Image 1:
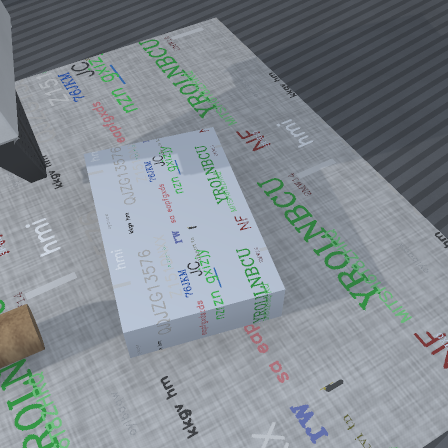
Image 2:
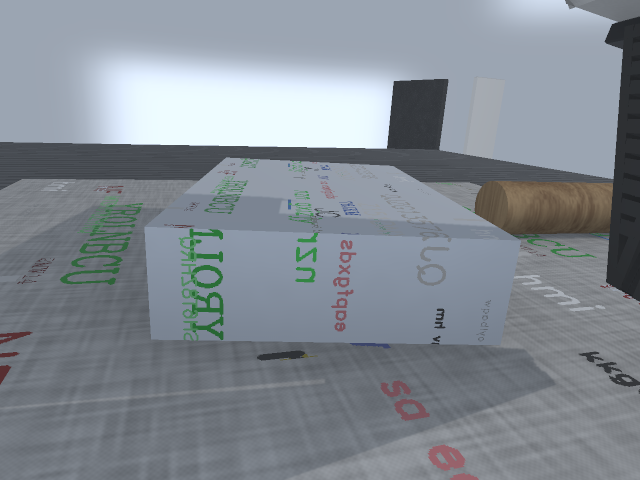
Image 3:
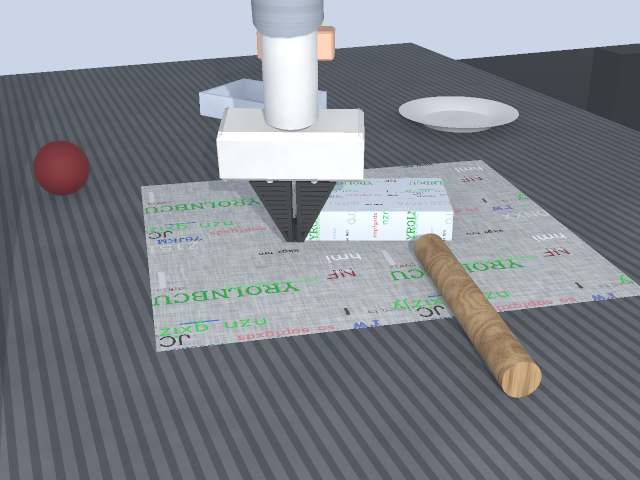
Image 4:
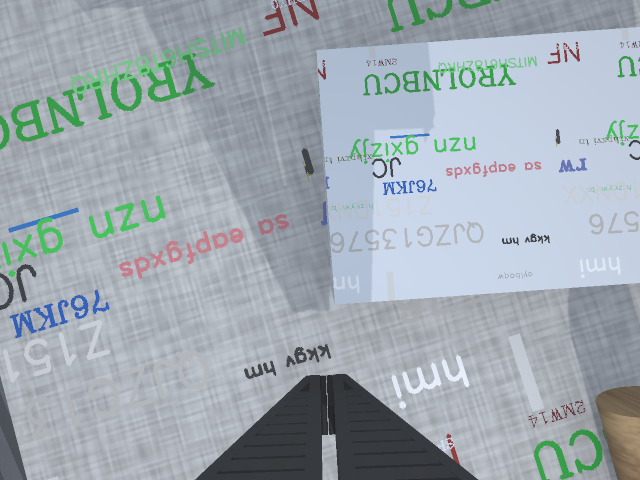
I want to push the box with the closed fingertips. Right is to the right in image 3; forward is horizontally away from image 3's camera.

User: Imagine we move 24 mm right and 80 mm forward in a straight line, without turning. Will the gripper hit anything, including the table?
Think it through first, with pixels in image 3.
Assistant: Path of the gripper's tip: [295, 238] to [323, 203]
Height above the table: 15 mm to 15 mm
After 27 mm, a finger hits the box at [302, 222].
Answer: Yes.
